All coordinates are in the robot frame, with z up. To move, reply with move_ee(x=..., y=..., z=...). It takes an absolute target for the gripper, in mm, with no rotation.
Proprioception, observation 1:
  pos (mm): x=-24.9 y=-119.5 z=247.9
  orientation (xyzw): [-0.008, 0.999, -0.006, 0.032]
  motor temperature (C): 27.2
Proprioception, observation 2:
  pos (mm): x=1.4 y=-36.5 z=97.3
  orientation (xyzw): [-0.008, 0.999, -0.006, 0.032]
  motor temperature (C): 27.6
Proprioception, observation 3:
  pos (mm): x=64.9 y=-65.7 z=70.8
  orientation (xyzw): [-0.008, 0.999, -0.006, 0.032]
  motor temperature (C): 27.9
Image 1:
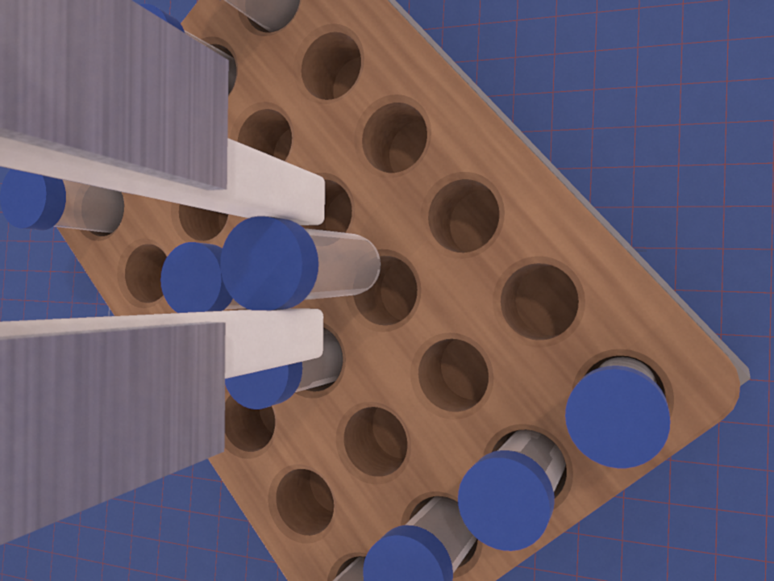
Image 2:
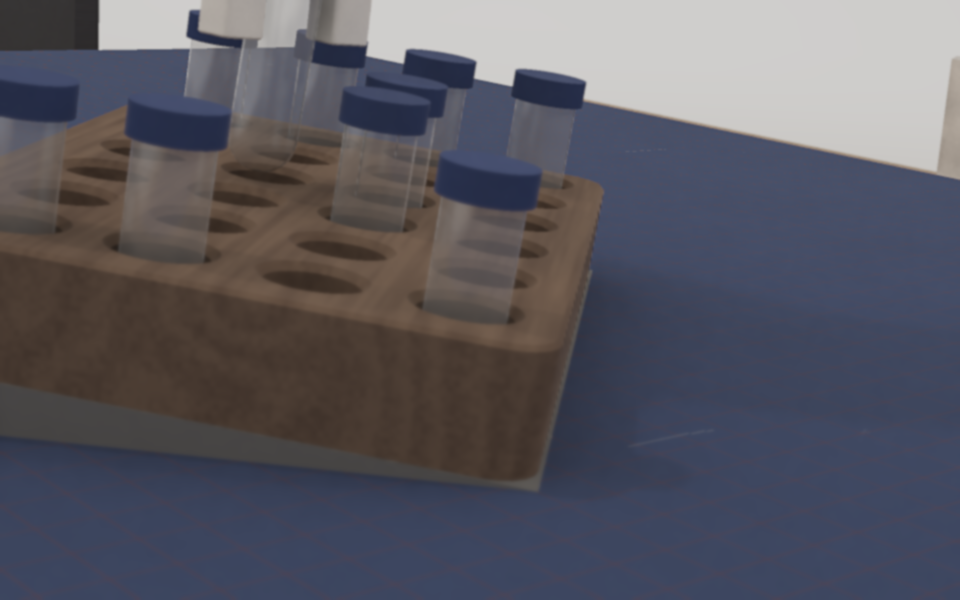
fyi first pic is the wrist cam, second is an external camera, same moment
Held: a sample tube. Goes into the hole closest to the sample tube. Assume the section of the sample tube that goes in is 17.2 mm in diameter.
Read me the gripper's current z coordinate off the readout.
70.8 mm
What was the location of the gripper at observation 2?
x=1.4 y=-36.5 z=97.3
